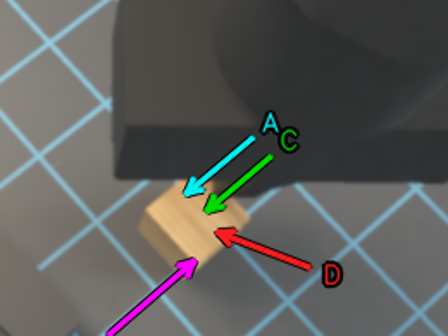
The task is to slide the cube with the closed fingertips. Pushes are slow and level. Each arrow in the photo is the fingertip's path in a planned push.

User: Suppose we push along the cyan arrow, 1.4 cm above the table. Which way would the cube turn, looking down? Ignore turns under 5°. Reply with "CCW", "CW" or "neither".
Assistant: CCW
